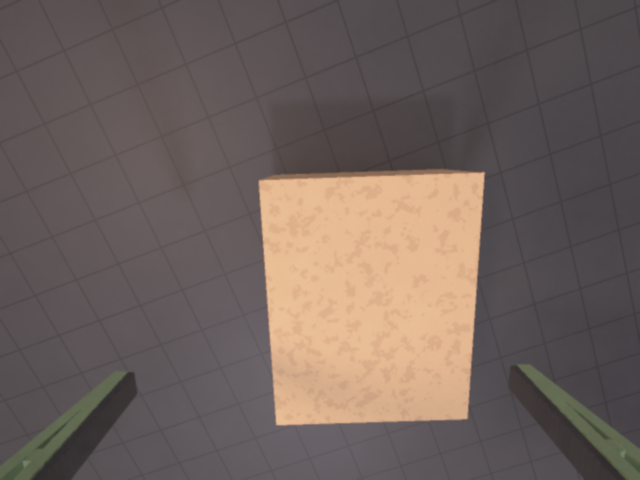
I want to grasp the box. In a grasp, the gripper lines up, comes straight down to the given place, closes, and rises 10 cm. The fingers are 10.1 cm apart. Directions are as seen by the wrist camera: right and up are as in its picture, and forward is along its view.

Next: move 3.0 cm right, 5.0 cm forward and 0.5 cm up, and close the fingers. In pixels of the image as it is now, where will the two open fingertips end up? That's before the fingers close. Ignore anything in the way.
[271, 321] and [515, 317]

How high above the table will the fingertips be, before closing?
2.0 cm

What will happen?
It's held firmly, and lifts cleanly.

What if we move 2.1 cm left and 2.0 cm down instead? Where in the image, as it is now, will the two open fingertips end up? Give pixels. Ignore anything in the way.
[61, 457] and [432, 450]

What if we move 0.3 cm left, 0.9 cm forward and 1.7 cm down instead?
[140, 429] and [481, 423]

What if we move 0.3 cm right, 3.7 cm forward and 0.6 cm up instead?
[195, 326] and [464, 321]

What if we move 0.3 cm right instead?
[146, 382] and [518, 376]

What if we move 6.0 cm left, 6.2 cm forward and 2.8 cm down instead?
[74, 388] and [300, 384]

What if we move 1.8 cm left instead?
[72, 382] and [443, 376]

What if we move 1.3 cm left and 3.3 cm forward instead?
[149, 345] and [424, 340]
